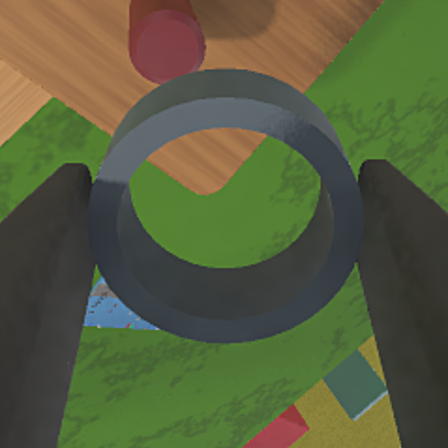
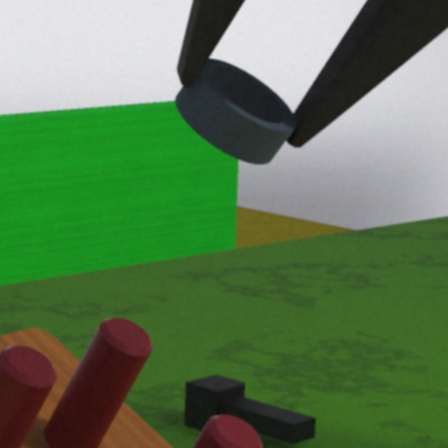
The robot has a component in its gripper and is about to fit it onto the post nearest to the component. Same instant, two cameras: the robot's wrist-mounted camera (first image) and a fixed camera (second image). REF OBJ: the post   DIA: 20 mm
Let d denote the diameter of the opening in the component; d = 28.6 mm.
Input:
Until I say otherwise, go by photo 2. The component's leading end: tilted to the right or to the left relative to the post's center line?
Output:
Left

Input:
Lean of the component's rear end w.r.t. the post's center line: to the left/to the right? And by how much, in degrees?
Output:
Right, 7 degrees

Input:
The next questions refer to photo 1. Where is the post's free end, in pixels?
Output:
(167, 50)

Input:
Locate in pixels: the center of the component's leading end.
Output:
(225, 185)

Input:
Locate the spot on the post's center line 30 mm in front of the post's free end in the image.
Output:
(174, 84)

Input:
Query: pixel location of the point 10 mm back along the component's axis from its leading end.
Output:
(225, 216)

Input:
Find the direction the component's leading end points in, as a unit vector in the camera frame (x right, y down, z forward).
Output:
[0.00, -0.37, 0.93]

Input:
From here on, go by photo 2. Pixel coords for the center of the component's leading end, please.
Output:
(223, 127)

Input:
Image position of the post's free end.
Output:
(128, 332)

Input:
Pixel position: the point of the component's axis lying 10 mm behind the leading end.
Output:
(241, 103)

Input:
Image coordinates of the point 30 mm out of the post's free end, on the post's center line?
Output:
(166, 263)

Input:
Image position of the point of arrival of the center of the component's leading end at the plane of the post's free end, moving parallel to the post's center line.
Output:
(116, 327)

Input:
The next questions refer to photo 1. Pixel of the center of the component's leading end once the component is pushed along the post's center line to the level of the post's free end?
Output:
(185, 50)

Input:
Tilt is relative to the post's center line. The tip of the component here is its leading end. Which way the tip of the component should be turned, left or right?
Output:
It should be turned to the left.

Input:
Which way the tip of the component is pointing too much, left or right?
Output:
It points too much to the right.
